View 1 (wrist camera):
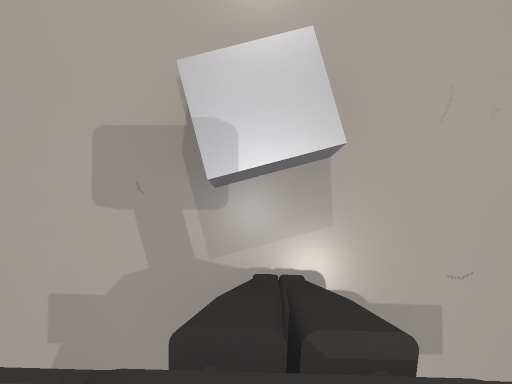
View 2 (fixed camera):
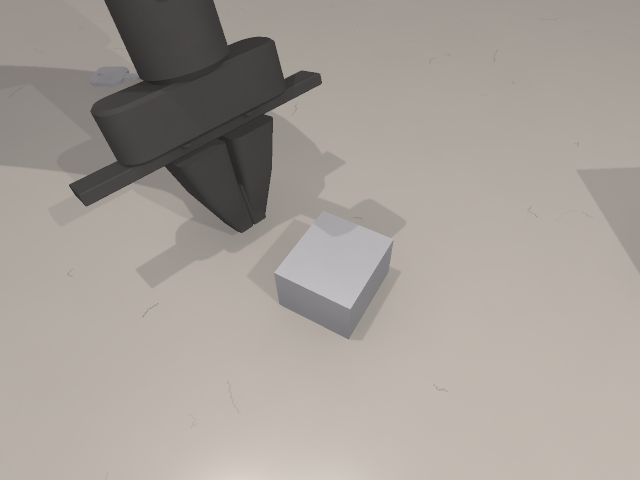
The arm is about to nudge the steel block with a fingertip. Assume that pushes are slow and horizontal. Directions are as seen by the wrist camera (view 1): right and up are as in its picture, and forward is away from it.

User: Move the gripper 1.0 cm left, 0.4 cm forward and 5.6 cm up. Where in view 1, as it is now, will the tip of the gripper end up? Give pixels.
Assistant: (248, 137)

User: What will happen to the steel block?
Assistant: It slides, and turns clockwise by about 20° (seen from above).
